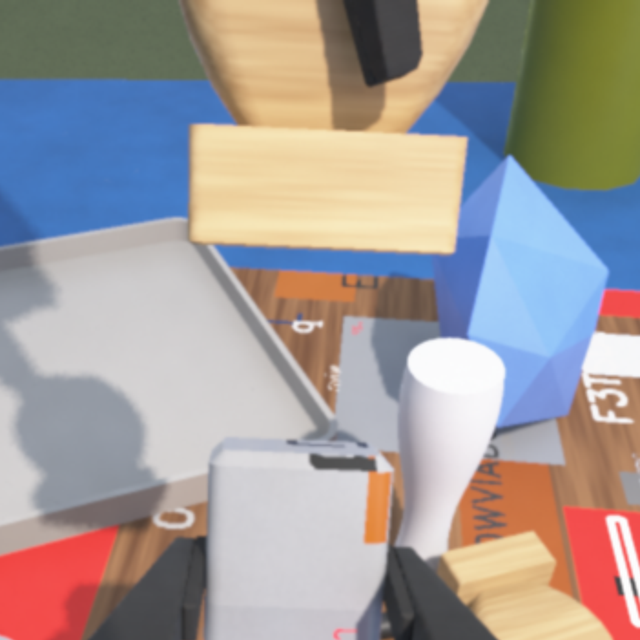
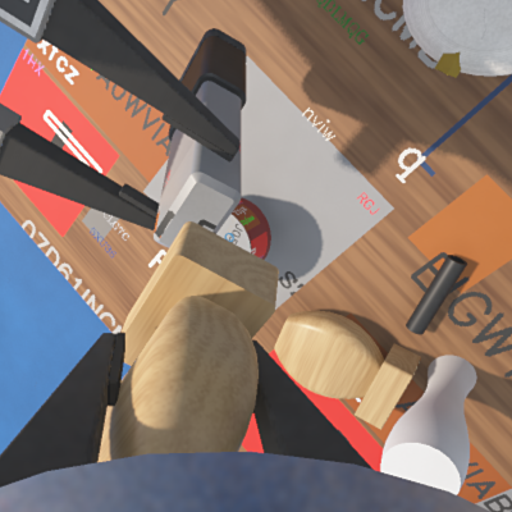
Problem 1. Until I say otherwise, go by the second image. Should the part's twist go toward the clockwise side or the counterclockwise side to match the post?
clockwise
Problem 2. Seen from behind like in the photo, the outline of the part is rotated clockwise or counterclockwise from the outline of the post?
counterclockwise
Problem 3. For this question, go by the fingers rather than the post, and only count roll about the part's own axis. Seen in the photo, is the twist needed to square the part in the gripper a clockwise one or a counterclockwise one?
It's a counterclockwise twist.
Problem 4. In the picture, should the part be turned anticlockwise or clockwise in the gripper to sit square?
anticlockwise
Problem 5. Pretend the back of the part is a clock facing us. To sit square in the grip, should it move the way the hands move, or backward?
It should move backward, 23°.
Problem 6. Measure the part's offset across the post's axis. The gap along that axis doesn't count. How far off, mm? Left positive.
-2.1 mm
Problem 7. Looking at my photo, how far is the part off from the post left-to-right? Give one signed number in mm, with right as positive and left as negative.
+2.1 mm
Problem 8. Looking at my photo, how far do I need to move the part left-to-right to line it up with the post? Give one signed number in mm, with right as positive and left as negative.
-2.1 mm
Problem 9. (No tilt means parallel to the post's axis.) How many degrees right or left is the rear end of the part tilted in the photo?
6° left.
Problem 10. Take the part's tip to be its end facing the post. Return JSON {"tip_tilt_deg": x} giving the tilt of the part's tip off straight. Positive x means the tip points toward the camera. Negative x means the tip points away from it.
{"tip_tilt_deg": -3}
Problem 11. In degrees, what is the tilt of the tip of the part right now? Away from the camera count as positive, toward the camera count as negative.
+3°
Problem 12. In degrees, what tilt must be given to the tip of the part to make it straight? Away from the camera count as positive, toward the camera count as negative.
-3°
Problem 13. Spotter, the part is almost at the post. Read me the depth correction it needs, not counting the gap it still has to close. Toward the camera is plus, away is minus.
+1.6 mm
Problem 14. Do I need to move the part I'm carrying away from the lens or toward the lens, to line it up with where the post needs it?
I need to move it toward the lens.
